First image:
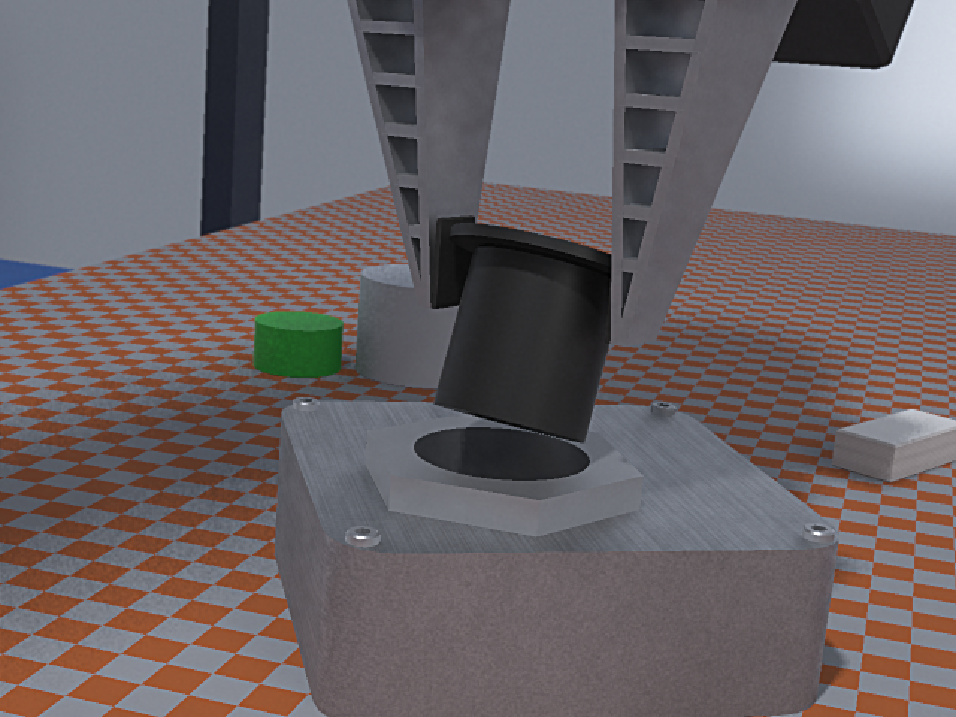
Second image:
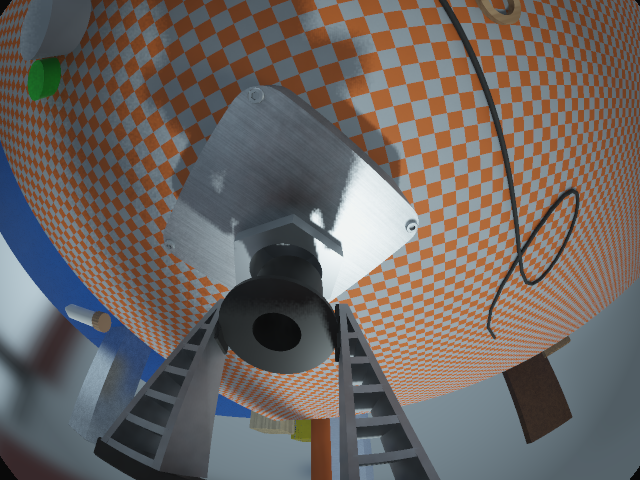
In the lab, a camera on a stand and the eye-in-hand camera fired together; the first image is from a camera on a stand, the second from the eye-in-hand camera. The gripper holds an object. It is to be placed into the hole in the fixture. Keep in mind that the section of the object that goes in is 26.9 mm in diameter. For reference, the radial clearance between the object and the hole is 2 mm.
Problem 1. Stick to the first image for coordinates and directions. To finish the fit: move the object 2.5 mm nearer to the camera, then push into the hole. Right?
No. That move goes the wrong way. Tilt the object's tail end 9.7 degrees to the left and 17.3 degrees nearer to the camera, pivoting on its leading end. Move the object 2.5 mm further from the camera. Then slide it straight in.
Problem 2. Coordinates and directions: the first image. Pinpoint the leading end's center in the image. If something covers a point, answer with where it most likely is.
(508,423)
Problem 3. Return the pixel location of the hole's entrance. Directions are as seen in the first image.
(501,452)
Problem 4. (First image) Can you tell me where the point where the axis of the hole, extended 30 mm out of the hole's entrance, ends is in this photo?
(516,284)
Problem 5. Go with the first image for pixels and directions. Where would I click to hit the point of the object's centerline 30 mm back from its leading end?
(552,256)
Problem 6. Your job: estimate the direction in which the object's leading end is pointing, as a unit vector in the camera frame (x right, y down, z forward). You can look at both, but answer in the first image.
[-0.25, 0.97, -0.06]
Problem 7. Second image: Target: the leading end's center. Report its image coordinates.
(289,286)
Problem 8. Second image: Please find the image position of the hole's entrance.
(285,273)
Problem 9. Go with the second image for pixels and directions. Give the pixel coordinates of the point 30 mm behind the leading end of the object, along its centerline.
(276,332)
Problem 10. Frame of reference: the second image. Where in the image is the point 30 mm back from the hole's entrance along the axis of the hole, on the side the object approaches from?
(277,334)
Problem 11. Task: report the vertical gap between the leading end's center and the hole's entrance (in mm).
6.1 mm
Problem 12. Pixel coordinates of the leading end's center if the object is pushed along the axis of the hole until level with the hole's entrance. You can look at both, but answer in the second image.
(290,276)
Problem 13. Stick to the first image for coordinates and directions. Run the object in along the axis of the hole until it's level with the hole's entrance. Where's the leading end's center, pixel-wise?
(505,457)
